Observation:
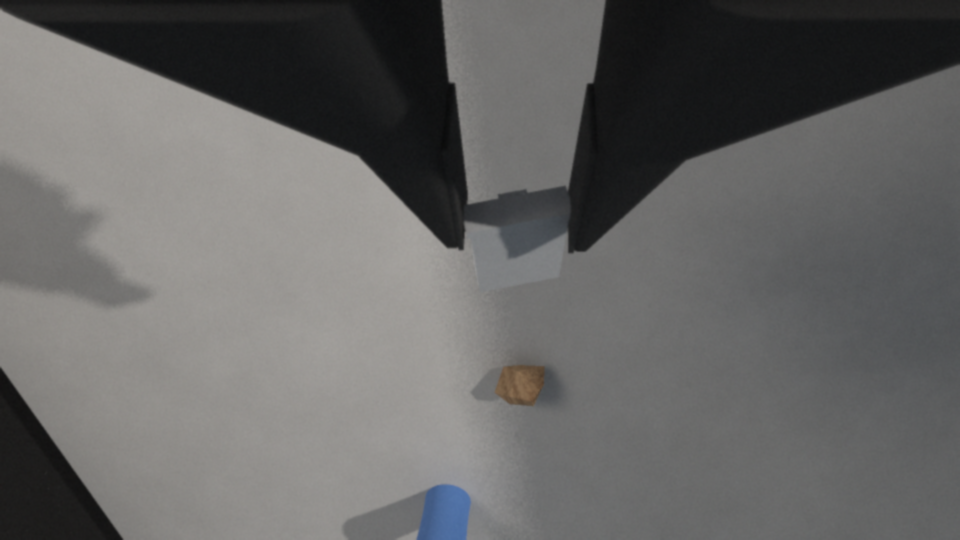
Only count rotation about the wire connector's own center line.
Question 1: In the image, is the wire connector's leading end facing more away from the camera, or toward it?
Away

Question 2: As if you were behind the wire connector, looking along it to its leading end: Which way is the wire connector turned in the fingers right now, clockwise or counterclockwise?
Counterclockwise
